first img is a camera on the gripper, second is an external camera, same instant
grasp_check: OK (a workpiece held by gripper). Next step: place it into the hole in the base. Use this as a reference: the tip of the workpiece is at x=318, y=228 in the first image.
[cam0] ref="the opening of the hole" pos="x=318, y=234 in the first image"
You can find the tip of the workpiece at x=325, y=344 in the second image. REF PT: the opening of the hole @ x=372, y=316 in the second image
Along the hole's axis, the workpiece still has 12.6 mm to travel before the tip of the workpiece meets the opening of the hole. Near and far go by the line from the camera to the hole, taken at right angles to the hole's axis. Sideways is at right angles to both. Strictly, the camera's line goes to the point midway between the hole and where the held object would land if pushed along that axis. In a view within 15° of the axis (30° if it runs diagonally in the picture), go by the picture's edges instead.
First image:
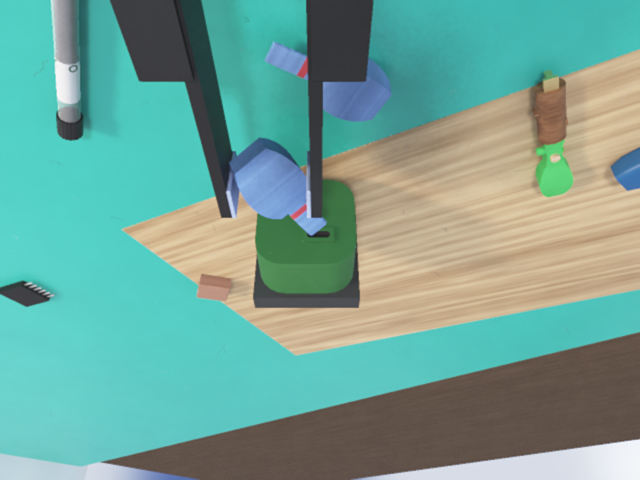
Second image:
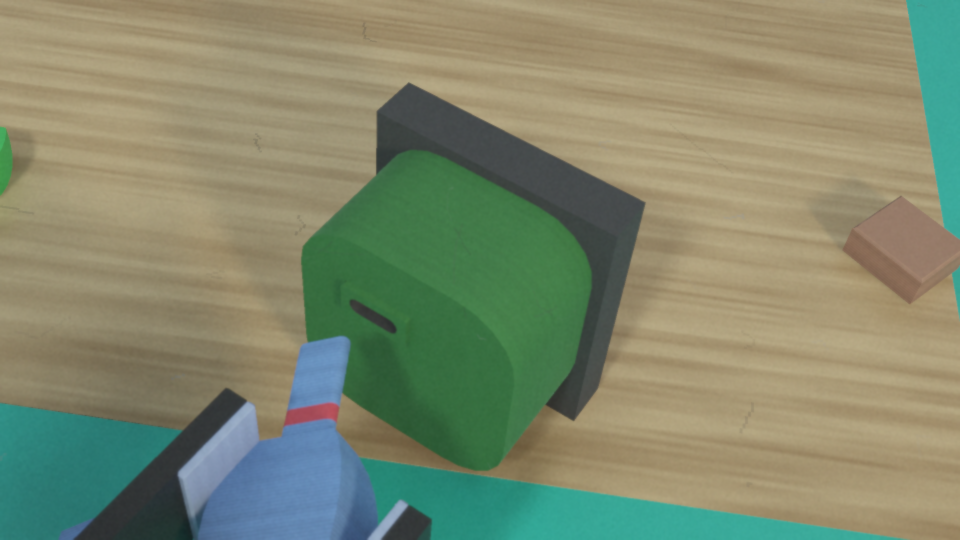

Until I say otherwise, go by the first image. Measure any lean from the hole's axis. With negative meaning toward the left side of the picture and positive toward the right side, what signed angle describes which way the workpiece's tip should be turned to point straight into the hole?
-30°
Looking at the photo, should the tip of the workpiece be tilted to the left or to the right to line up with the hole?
To the left.
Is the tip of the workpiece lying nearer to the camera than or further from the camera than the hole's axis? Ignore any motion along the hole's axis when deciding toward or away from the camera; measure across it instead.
Nearer
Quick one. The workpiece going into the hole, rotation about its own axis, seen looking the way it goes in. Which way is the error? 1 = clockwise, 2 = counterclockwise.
2
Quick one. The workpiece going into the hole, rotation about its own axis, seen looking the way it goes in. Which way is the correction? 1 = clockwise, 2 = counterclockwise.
1
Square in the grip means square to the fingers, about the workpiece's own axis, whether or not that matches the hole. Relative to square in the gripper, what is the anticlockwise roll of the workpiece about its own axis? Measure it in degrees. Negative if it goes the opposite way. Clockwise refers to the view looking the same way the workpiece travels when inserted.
26
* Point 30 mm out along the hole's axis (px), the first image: x=318, y=188
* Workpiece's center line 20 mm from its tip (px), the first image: x=291, y=200
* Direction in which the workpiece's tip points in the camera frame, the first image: [0.49, 0.49, 0.72]
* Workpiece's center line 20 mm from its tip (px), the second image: x=304, y=452
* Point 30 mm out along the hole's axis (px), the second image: x=255, y=440
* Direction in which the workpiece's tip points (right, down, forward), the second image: [0.07, -0.75, 0.65]
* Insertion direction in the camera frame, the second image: [0.55, -0.61, 0.57]
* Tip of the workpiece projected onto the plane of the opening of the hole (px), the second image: x=373, y=294
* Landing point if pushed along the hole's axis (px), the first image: x=318, y=245
